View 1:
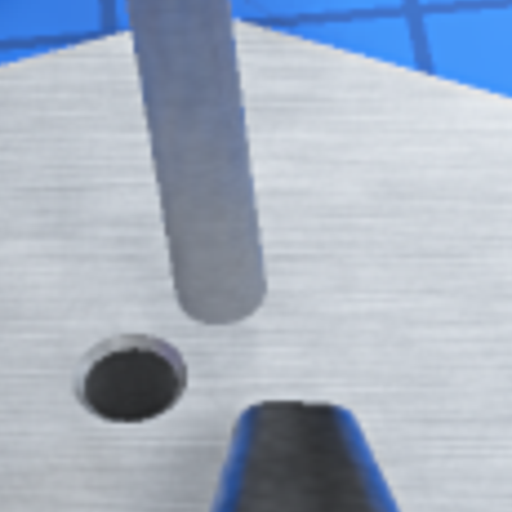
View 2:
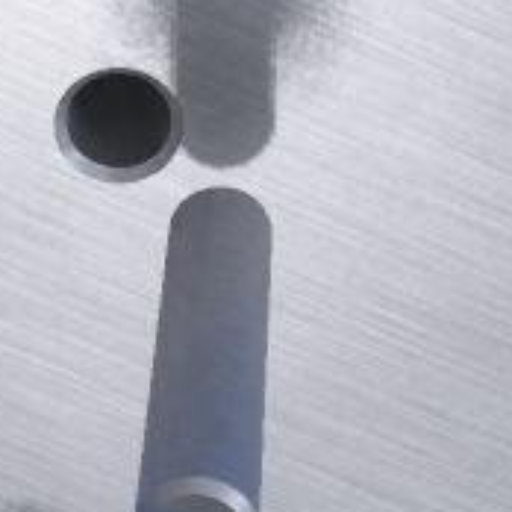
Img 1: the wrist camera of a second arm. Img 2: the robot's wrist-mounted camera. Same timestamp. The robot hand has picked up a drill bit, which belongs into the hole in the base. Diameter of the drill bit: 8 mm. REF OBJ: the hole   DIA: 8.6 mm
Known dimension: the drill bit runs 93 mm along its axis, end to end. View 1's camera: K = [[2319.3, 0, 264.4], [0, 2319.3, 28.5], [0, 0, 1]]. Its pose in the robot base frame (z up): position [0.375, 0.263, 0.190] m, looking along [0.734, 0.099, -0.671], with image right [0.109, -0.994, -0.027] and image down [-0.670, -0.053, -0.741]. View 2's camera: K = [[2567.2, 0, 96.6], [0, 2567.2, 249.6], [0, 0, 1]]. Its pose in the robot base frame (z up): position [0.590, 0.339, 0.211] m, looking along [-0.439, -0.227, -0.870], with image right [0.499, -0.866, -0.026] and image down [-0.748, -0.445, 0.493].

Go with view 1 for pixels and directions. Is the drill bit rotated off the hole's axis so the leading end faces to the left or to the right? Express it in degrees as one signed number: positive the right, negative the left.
3
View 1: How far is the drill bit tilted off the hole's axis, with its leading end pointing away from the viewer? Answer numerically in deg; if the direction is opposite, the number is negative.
0
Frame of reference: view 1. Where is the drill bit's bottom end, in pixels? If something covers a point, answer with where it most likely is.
(222, 296)
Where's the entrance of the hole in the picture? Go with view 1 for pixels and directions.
(130, 377)
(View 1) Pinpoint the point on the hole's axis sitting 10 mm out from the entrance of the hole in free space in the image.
(122, 305)
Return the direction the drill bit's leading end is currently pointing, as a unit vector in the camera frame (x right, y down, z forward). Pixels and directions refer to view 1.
[0.09, 0.73, 0.67]
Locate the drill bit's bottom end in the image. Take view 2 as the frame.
(221, 227)
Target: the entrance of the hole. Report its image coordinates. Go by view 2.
(118, 126)
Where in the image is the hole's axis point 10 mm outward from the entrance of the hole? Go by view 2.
(116, 184)
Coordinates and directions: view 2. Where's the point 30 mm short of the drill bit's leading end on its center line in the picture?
(203, 435)
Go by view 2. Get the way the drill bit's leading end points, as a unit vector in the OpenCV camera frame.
[0.08, -0.47, 0.88]
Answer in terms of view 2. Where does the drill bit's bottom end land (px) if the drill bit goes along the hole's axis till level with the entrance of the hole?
(218, 164)
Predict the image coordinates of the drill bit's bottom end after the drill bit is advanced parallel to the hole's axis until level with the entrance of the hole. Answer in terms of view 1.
(227, 374)
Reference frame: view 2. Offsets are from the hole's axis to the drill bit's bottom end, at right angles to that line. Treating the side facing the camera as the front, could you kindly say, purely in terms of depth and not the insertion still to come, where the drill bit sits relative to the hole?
Behind it
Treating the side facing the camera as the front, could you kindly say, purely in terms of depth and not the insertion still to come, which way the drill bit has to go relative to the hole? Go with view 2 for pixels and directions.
Toward the front
